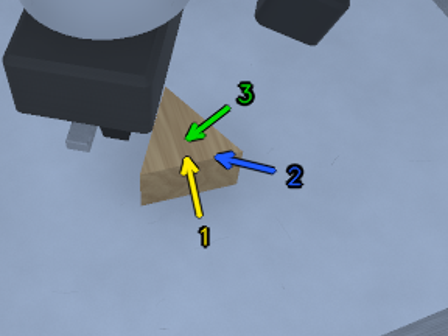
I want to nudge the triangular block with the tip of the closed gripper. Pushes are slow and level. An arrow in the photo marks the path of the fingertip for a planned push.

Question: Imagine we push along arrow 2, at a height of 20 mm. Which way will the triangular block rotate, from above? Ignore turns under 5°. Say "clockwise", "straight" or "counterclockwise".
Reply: straight
